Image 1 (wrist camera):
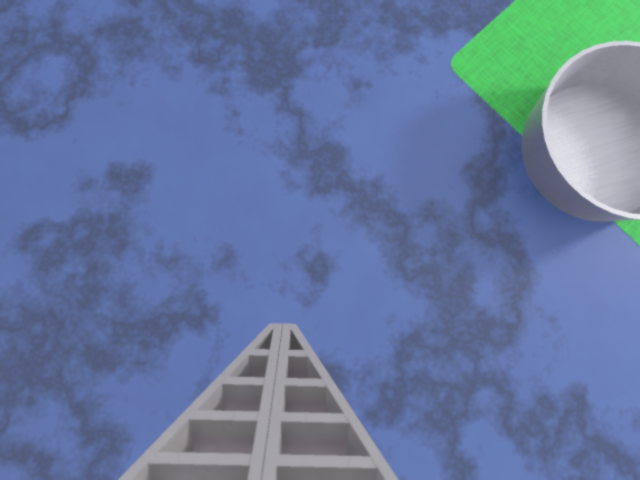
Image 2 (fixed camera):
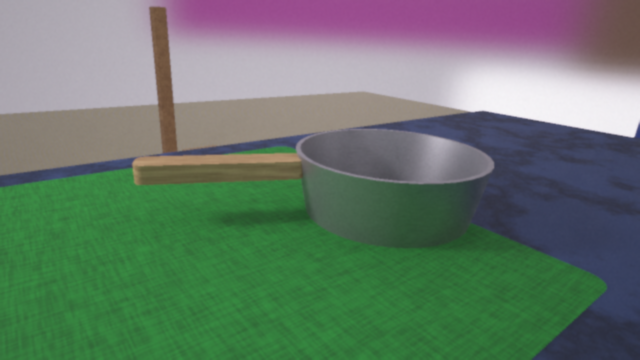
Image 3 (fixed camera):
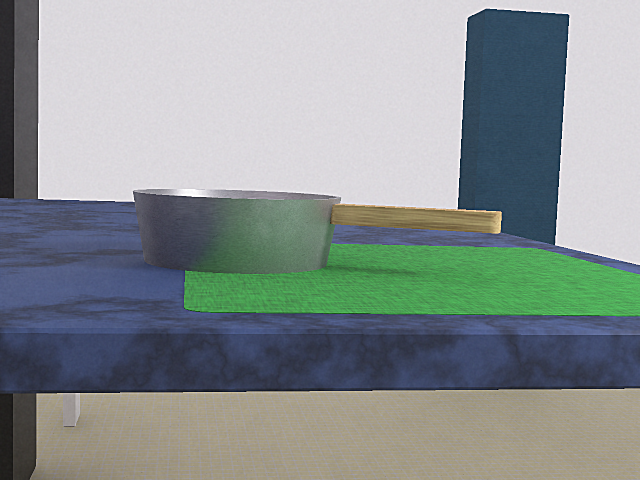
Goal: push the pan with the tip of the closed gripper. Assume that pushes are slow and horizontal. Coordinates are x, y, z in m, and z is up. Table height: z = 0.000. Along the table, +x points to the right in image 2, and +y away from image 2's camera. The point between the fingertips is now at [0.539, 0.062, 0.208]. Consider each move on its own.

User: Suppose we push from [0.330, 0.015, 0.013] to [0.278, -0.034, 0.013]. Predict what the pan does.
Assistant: It slides along with almost no turn.

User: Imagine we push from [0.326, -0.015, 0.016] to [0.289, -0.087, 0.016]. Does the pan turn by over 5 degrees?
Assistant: Yes.

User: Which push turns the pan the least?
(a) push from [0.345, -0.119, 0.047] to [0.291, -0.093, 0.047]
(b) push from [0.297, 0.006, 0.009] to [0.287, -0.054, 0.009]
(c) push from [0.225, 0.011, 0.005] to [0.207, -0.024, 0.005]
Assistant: (a)
